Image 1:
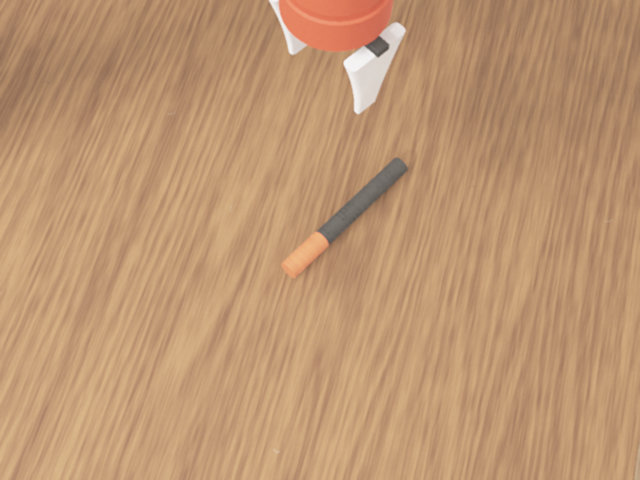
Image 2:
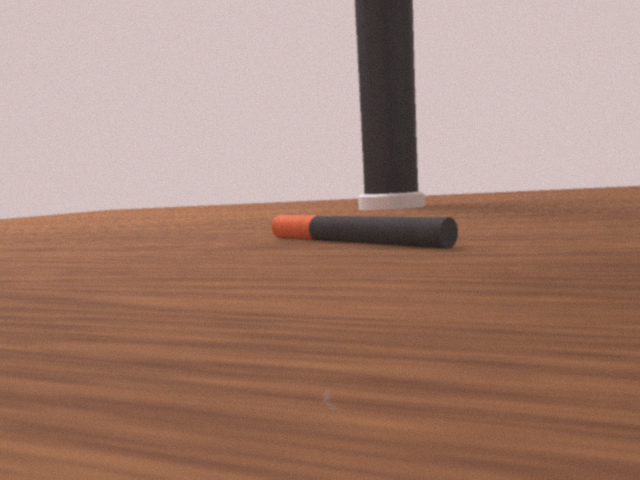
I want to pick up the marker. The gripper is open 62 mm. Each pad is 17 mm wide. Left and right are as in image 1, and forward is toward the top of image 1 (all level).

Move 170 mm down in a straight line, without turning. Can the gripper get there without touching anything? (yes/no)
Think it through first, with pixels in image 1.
Path of the gripper's tip: [331, 76] to [325, 188]
Height above the table: 175 mm to 4 mm
After 160 mm, a finger hits the marker at [357, 202].
Answer: no
